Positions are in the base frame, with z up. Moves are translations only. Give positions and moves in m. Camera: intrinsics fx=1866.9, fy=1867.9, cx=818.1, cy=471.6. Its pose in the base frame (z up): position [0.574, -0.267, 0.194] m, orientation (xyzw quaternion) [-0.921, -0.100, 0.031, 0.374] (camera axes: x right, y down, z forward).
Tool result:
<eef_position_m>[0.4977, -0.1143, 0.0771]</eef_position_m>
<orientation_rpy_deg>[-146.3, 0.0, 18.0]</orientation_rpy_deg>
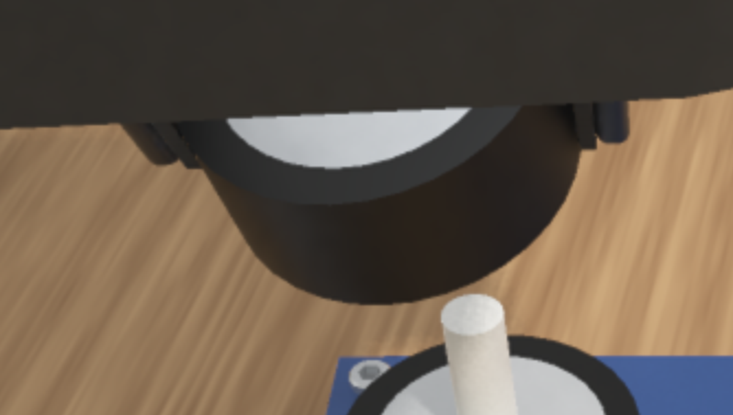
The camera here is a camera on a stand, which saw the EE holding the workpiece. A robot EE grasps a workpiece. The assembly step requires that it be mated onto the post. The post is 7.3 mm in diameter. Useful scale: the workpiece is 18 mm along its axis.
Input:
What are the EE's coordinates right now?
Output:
[0.4977, -0.1143, 0.0771]
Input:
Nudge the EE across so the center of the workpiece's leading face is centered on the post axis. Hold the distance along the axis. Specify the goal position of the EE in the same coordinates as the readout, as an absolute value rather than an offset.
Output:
[0.5001, -0.1093, 0.0771]
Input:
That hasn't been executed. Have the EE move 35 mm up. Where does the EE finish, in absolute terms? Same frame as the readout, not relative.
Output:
[0.4977, -0.1143, 0.1121]
